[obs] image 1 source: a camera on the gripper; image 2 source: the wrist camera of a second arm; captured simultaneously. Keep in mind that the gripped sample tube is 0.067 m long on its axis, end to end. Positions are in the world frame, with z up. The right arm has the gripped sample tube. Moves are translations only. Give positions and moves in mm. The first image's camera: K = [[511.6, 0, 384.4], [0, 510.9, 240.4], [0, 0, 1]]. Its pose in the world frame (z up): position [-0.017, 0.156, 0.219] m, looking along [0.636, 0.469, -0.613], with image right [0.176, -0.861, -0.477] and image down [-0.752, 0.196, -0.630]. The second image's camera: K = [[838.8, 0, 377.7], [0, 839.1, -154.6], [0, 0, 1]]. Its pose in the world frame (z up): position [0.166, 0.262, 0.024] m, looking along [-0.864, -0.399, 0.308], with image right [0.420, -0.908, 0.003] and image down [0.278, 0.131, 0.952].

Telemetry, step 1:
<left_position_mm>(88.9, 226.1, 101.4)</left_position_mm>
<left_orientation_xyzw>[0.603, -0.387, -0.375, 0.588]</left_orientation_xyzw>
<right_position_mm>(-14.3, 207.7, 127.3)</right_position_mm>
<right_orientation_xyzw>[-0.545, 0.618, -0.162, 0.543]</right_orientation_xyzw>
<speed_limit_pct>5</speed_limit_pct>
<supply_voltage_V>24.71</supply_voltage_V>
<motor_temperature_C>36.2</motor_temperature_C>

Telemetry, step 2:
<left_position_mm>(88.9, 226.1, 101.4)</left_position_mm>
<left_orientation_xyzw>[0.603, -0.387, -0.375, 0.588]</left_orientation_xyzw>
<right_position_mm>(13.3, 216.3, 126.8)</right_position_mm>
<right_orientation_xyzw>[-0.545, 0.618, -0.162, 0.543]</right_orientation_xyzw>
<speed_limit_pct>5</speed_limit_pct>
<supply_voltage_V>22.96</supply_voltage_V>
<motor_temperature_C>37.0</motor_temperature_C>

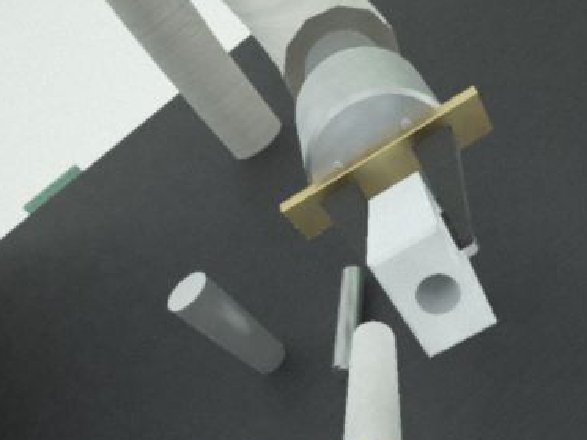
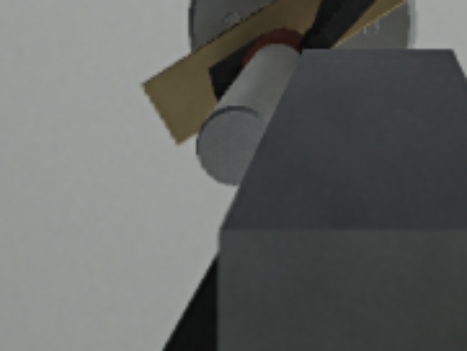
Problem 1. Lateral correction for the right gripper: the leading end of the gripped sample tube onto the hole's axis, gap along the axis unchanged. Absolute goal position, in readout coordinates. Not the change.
(24.0, 195.3, 129.1)
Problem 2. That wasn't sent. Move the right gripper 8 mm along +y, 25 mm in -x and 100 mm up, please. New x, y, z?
(-11.7, 224.3, 226.8)
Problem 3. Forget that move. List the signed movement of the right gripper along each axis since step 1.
(27.6, 8.6, -0.5)
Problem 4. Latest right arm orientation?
[-0.545, 0.618, -0.162, 0.543]
